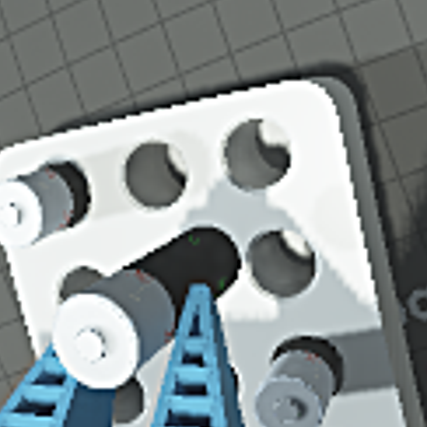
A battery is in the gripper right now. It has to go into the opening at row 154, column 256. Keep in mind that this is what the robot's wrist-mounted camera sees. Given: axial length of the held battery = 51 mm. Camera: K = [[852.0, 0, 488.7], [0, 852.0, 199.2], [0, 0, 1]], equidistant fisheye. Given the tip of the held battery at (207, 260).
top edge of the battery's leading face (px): (205, 224)
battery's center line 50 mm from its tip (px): (93, 342)
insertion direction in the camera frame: [-0.02, -0.17, 0.98]
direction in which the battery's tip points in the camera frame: [0.02, -0.17, 0.99]
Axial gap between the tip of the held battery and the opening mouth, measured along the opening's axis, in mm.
Hard to tell from this far: probably 6 to 25 mm. A closer look would help.
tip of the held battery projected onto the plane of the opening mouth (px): (231, 241)
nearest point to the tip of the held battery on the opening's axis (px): (234, 165)
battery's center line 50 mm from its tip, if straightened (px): (104, 345)
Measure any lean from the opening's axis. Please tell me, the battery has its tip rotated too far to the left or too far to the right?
Too far to the right.
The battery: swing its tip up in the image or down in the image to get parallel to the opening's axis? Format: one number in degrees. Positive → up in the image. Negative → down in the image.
0.4
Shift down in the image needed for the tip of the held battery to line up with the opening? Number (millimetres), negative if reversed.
-19
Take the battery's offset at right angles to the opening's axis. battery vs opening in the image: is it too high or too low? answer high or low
low
